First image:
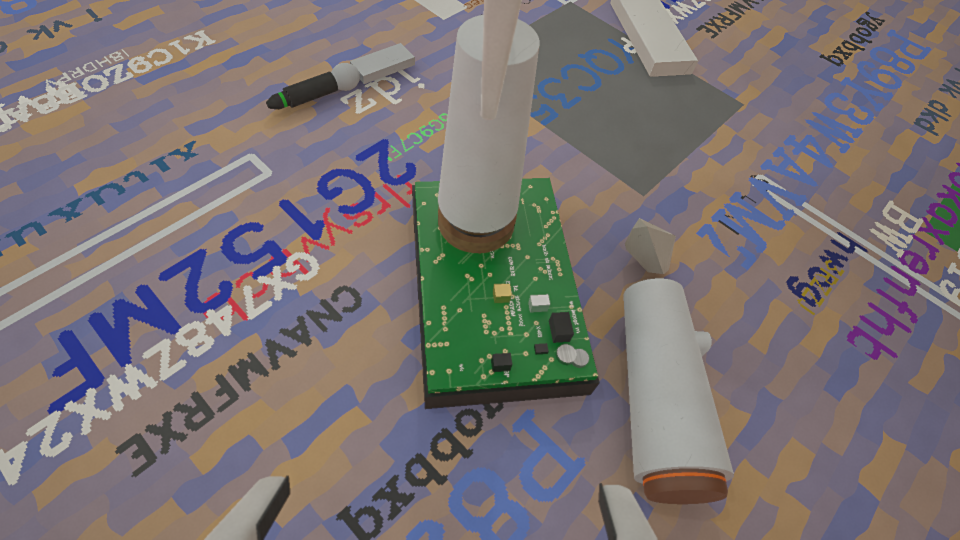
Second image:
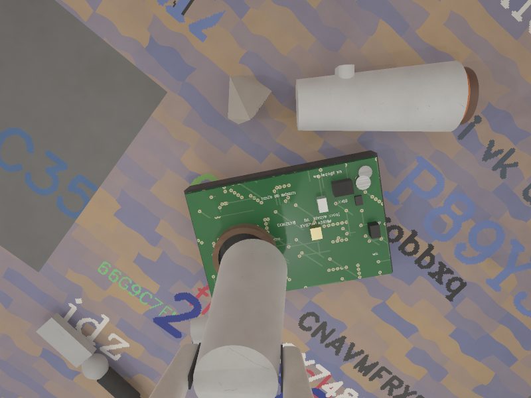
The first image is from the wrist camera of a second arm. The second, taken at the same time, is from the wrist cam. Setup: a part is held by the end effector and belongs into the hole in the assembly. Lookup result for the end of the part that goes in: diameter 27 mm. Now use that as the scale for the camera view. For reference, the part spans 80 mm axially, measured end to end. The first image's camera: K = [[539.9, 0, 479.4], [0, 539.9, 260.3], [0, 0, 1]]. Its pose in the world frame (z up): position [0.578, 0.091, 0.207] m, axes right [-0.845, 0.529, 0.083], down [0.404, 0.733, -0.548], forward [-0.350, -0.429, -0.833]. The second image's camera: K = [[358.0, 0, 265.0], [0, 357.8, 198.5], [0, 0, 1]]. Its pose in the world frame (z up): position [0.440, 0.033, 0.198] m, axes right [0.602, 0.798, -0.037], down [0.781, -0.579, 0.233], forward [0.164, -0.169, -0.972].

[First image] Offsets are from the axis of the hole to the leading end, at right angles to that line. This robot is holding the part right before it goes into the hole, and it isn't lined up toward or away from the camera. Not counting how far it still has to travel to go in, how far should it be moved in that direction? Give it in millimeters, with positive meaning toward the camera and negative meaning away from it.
-5.4 mm

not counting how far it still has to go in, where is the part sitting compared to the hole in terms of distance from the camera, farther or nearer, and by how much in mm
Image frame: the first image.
nearer, 5.4 mm
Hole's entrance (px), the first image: (477, 211)
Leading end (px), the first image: (477, 210)
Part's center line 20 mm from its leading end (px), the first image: (481, 177)
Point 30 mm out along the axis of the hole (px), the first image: (483, 162)
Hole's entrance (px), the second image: (244, 258)
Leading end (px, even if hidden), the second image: (254, 265)
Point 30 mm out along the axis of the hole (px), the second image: (238, 286)
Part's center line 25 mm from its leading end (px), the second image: (250, 289)
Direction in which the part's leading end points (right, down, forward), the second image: [0.04, -0.24, 0.97]
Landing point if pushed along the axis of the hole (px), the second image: (255, 259)
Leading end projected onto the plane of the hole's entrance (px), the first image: (475, 220)
